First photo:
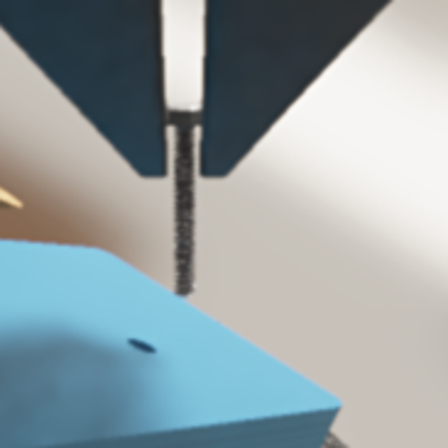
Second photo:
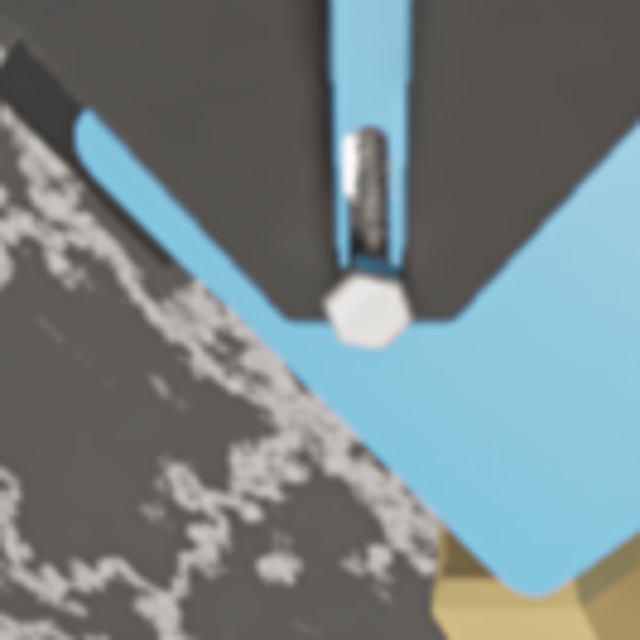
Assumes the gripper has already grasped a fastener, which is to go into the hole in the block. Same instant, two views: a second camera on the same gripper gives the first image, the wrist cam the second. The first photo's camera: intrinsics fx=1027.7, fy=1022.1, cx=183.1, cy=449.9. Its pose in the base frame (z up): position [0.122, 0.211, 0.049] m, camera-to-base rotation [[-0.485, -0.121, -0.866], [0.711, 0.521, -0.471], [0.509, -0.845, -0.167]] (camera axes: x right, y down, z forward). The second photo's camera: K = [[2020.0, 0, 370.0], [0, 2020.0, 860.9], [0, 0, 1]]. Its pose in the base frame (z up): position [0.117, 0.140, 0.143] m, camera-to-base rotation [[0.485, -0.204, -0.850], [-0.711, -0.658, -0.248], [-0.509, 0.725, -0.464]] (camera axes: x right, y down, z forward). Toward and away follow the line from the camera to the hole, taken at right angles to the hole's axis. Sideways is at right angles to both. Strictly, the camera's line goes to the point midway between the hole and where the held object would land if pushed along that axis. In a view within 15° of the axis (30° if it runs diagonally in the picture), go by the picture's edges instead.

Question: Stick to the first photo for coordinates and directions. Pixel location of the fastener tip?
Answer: [184, 295]

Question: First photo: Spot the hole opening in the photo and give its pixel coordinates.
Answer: [142, 345]

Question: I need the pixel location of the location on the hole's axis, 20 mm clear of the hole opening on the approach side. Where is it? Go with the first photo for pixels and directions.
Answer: [198, 204]

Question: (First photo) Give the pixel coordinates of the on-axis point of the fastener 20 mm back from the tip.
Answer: [184, 135]

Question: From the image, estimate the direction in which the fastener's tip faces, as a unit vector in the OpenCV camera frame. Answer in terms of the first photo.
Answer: [0.00, 0.91, 0.42]

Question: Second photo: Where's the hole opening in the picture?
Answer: [447, 108]

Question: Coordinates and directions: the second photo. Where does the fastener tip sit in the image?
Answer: [369, 143]

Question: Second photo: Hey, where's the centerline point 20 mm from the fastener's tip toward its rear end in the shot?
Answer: [368, 284]

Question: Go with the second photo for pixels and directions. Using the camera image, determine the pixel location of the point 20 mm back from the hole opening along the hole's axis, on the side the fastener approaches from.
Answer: [341, 232]

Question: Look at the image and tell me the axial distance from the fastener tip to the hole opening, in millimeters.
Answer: 8.6 mm

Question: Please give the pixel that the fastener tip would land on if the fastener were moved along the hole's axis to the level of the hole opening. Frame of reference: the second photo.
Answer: [413, 93]

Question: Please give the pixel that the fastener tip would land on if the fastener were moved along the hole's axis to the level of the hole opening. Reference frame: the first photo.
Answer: [160, 354]

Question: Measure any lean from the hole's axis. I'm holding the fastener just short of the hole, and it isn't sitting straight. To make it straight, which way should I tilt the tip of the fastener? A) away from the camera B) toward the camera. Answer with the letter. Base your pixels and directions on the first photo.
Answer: B

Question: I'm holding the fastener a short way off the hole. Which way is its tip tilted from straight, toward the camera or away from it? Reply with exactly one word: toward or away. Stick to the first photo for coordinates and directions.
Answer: away

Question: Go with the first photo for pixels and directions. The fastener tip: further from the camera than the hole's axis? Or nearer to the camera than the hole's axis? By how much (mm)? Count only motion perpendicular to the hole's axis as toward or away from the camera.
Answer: Nearer, 0.4 mm

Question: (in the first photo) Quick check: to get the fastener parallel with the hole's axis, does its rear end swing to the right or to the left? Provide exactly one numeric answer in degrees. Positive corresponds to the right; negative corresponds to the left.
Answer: 21

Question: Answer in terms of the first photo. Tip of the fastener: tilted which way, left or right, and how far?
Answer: 21° to the right

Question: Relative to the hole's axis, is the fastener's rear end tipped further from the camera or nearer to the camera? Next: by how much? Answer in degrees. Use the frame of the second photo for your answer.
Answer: Nearer, 14 degrees
